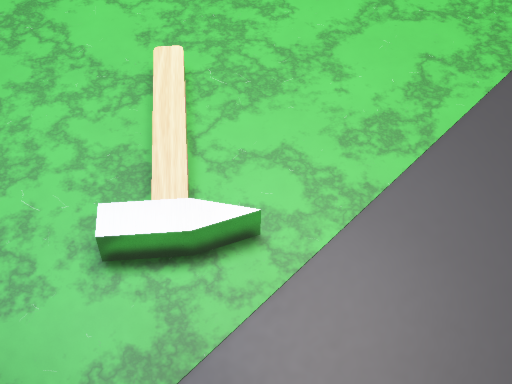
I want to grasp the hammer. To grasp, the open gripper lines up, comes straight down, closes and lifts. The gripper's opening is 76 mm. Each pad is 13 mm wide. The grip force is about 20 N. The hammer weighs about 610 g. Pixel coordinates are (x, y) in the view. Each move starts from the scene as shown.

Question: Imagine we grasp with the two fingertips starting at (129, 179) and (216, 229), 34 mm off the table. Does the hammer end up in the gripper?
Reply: No.

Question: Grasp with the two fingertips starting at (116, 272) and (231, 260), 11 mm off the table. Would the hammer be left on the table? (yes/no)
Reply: yes
